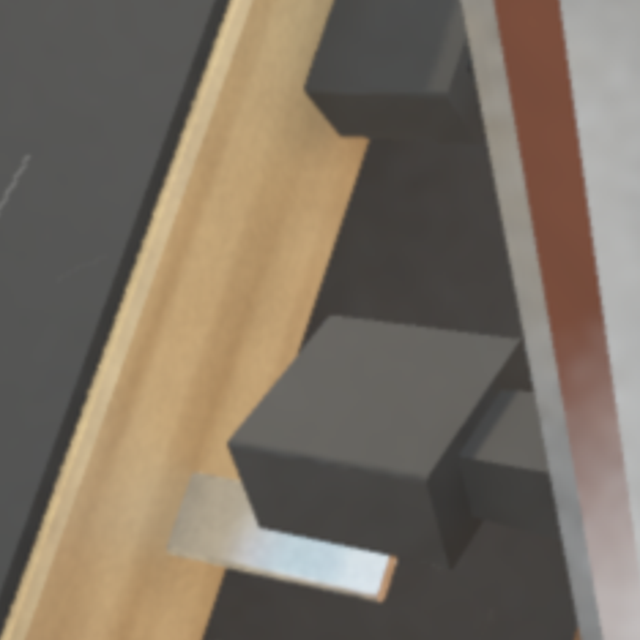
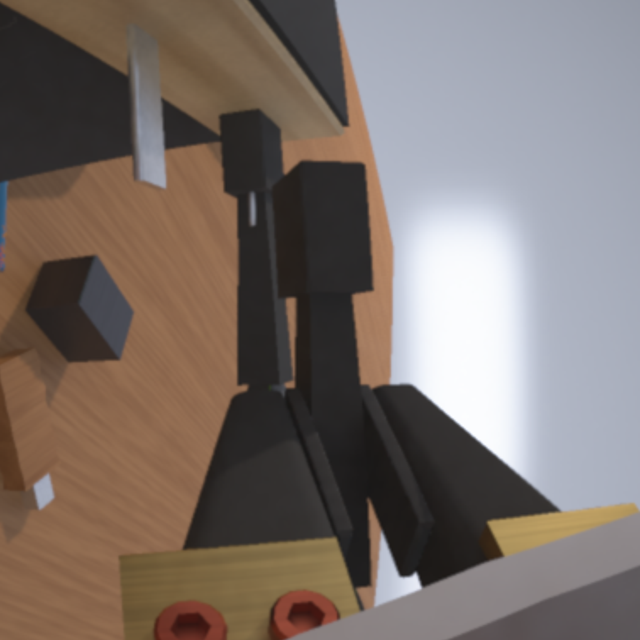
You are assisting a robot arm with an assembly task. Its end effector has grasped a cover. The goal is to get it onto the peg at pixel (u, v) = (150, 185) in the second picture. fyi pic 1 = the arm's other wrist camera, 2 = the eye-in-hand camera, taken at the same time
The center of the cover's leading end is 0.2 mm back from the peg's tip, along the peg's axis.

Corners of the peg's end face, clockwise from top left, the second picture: [131, 181], [142, 179], [167, 189], [157, 190]
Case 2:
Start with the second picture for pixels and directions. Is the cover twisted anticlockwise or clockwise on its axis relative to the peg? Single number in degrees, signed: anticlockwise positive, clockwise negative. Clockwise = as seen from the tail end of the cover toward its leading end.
-29
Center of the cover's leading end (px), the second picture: [315, 174]
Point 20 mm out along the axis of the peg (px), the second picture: [160, 356]
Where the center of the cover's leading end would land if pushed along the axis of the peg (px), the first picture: [290, 419]
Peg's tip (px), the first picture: [393, 556]
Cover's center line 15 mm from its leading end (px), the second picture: [323, 307]
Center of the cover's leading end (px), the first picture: [293, 420]
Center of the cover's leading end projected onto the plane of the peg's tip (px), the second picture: [315, 172]
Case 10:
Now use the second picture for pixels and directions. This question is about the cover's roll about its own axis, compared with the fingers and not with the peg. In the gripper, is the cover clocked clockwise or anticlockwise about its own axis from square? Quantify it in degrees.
0°
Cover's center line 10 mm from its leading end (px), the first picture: [432, 443]
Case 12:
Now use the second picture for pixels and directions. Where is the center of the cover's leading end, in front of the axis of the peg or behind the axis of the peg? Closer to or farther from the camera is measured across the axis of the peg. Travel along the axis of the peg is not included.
In front
